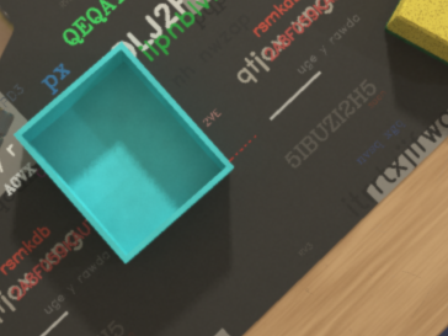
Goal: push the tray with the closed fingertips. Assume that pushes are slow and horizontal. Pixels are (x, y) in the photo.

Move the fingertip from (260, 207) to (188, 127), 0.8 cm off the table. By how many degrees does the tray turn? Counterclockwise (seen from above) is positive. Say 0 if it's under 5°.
32
